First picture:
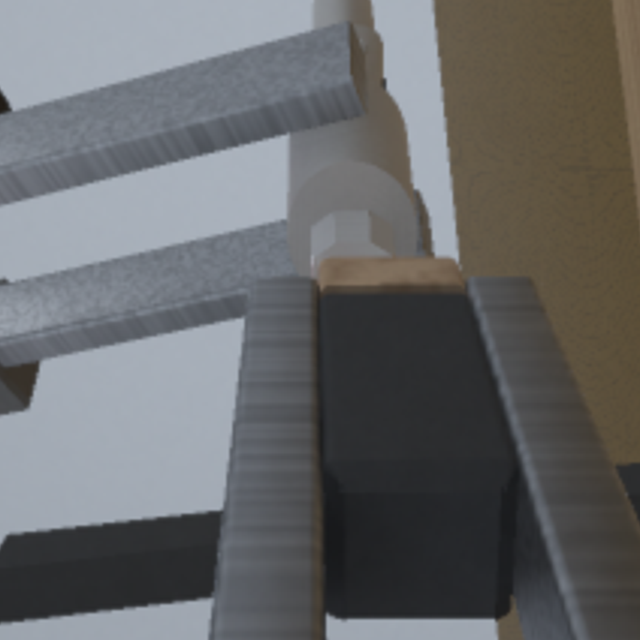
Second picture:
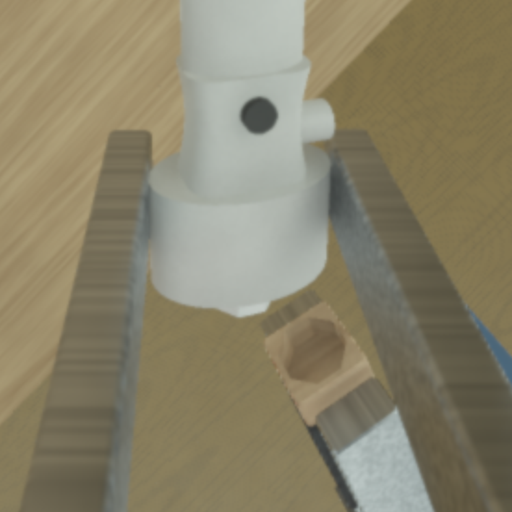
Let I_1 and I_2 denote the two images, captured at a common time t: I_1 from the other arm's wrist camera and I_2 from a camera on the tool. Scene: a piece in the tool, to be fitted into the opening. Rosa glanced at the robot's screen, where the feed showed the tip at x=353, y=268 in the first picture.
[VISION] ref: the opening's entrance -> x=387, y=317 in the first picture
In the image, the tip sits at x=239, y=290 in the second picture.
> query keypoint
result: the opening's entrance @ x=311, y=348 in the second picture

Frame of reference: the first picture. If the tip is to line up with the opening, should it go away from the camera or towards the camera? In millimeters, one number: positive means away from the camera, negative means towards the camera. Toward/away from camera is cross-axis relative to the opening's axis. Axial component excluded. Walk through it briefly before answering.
The first picture: tip at x=353, y=268, opening at x=387, y=317
The second picture: tip at x=239, y=290, opening at x=311, y=348
Let g be the gap along the axis, d the offset away from the first picture's camera, and s the offset to the right in the first picture
s ≈ -3.9 mm
In the first picture it looks 7.8 mm out along the axis: 0.51 g - 0.86 d - 0.02 s = 7.8
In the second picture it looks -7.6 mm across the axis (right is positive): -1.0 d - 0.01 s = -7.6
Solving: g = 28.0 mm, d = 7.6 mm
Answer: -7.6
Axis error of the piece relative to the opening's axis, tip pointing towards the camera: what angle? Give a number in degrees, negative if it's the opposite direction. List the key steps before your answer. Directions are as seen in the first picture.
Tip at x=353, y=268
50 mm back along its center line: x=344, y=60
If it were straight, that would be at x=342, y=147
The difference has a component of 93.0 px towards the camera
At about 4.82 px/mm, that's 93.0 / 4.82 = 19.3 mm
Its back end leans asin(19.3 / 50) = 23° that way, so its tip points away from the camera
Answer: -23
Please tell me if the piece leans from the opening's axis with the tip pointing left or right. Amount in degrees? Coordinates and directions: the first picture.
Left, 3°
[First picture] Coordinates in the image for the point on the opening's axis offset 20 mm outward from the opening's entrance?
x=377, y=243
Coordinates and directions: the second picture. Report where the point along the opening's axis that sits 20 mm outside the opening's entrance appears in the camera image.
x=281, y=284
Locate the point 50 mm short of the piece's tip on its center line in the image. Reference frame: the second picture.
x=242, y=42
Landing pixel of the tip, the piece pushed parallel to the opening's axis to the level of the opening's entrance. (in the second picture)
x=286, y=382
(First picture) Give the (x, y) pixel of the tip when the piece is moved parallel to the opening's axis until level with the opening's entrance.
x=362, y=374
